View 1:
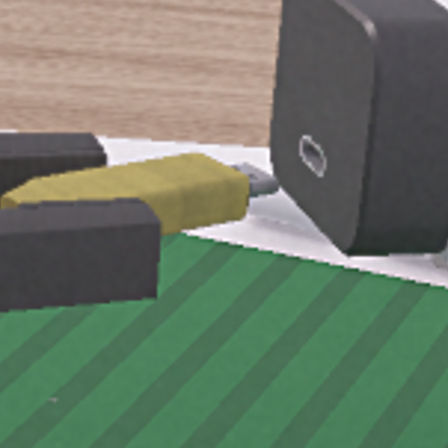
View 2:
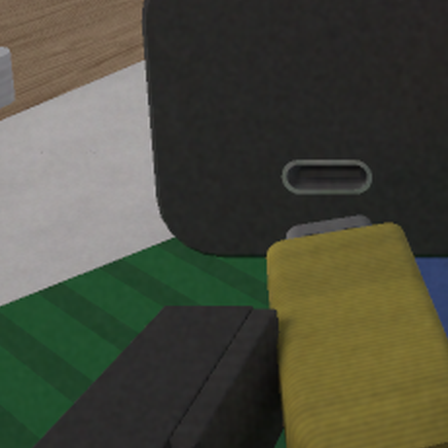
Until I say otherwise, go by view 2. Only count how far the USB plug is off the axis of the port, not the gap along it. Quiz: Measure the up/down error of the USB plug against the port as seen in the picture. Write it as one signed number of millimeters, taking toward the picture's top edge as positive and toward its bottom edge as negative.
-2.2 mm
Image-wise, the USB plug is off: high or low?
Low
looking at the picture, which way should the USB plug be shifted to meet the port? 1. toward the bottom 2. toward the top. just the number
2
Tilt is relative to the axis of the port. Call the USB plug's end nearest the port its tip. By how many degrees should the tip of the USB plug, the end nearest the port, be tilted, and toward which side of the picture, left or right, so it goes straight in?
22° to the right
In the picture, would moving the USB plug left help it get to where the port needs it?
Yes
